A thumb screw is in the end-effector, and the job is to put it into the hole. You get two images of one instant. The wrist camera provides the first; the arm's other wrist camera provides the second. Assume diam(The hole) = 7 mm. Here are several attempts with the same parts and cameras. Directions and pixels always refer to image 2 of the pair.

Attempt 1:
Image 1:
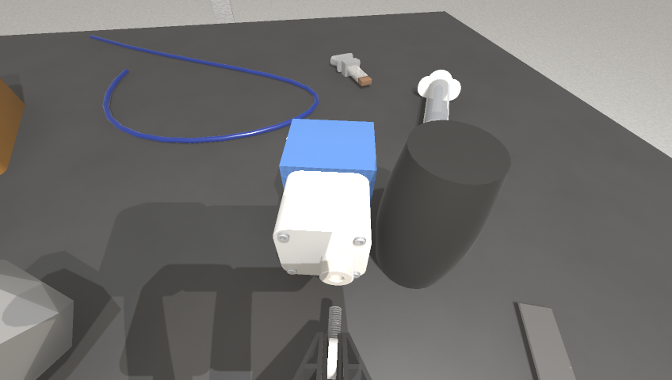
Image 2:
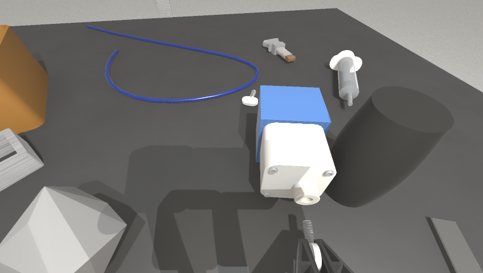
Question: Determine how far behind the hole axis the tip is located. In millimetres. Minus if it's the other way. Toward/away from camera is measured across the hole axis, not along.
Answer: 8

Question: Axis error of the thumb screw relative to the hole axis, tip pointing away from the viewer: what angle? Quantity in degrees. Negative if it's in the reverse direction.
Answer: 0.0
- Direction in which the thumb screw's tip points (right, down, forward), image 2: [0.06, -0.74, 0.66]
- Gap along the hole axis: 11 mm

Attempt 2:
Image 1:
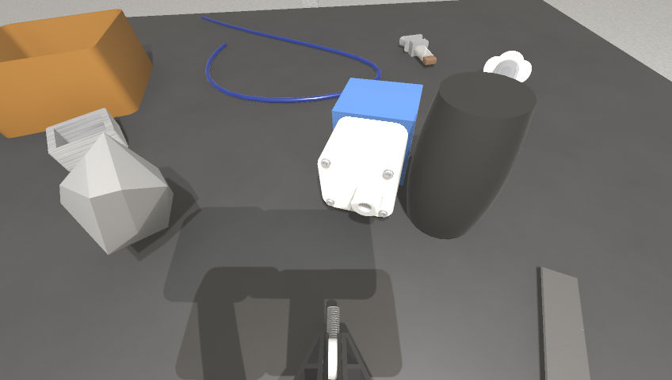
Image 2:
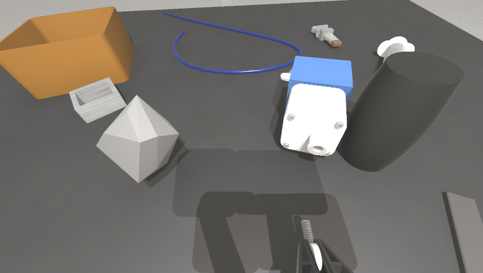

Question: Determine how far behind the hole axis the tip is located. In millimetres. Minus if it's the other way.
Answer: 12
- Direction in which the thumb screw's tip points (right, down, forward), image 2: [0.00, -0.75, 0.66]
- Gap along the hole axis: 53 mm

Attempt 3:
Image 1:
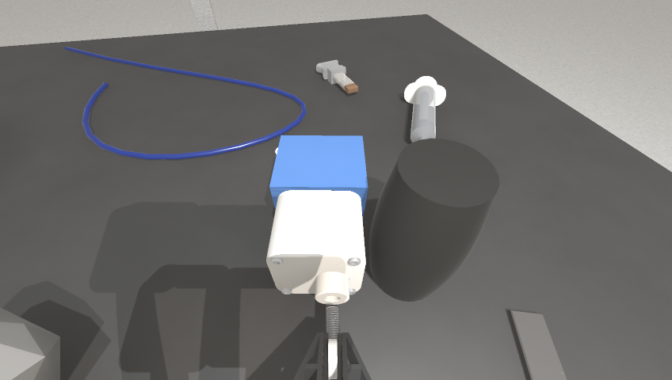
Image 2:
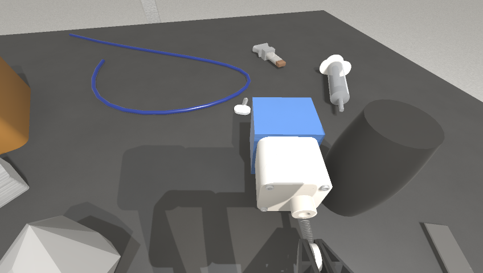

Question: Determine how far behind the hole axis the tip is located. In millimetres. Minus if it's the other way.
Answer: 2

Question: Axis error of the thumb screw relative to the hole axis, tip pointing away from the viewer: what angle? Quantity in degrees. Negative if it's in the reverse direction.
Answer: -2.3
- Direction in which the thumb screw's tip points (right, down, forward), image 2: [-0.02, -0.77, 0.64]
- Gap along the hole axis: 4 mm
